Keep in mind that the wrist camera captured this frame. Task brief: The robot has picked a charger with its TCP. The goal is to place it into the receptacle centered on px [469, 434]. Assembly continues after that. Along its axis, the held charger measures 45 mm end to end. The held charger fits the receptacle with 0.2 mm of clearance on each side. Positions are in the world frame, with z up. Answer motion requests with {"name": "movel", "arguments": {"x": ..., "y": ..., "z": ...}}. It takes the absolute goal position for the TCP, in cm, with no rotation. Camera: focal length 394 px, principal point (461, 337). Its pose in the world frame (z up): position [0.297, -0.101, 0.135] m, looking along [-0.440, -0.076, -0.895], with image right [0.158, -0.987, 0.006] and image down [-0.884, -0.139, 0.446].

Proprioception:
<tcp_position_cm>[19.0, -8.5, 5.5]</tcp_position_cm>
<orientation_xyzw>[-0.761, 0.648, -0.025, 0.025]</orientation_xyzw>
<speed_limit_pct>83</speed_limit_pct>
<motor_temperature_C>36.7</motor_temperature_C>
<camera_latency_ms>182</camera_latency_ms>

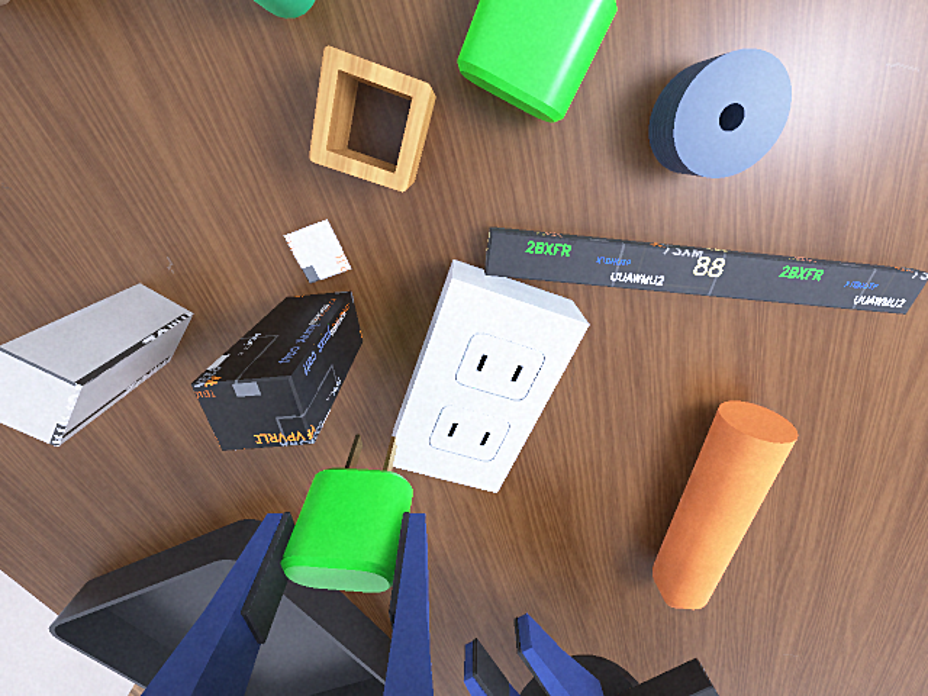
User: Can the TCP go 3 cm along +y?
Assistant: {"name": "movel", "arguments": {"x": 19.0, "y": -5.5, "z": 5.5}}
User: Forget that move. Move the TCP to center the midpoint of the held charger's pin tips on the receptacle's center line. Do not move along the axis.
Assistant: {"name": "movel", "arguments": {"x": 19.5, "y": -11.8, "z": 5.5}}
